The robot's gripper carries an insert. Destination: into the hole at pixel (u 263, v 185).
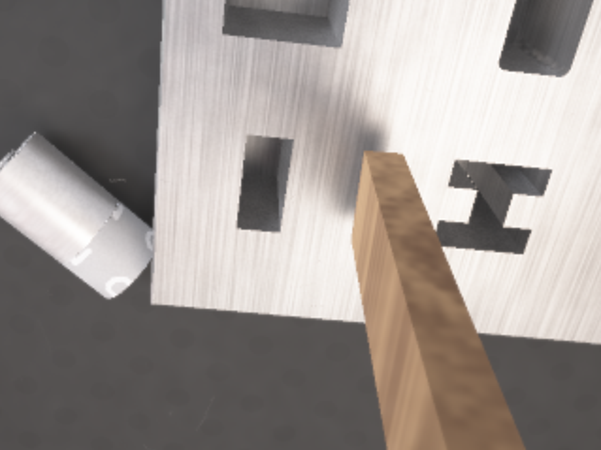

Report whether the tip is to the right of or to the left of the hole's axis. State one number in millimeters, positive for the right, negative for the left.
27.6
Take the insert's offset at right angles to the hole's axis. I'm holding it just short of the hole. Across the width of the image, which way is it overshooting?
To the right.
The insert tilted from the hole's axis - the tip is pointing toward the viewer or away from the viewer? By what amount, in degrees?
1° away
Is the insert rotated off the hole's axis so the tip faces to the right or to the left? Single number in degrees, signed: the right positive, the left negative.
2
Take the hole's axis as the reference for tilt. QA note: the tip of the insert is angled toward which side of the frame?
Right
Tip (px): (376, 197)
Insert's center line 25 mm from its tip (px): (390, 248)
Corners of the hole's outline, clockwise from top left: (246, 134), (293, 139), (280, 233), (236, 228)
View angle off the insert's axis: 27°
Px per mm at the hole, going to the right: 3.8
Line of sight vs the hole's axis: 26°
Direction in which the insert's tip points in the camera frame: [0.03, -0.45, 0.89]
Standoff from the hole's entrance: 7.9 mm
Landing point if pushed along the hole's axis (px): (371, 184)
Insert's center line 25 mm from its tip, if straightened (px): (394, 249)
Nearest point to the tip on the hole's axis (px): (264, 199)
